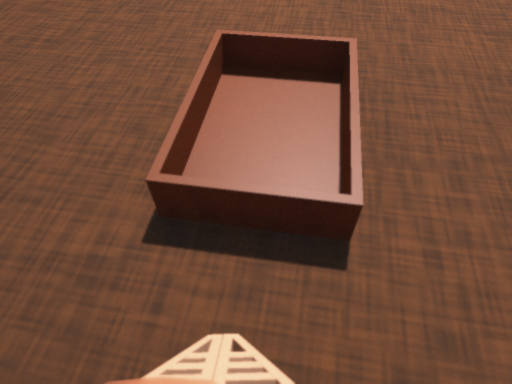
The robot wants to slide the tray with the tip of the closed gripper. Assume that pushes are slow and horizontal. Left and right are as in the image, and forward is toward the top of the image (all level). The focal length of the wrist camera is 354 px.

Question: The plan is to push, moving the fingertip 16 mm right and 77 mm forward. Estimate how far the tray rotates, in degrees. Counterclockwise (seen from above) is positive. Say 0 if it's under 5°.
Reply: 0

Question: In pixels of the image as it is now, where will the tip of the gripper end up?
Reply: (268, 164)

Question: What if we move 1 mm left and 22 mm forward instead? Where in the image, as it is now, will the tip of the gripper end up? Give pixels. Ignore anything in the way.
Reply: (223, 278)

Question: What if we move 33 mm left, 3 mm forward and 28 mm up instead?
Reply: (88, 296)
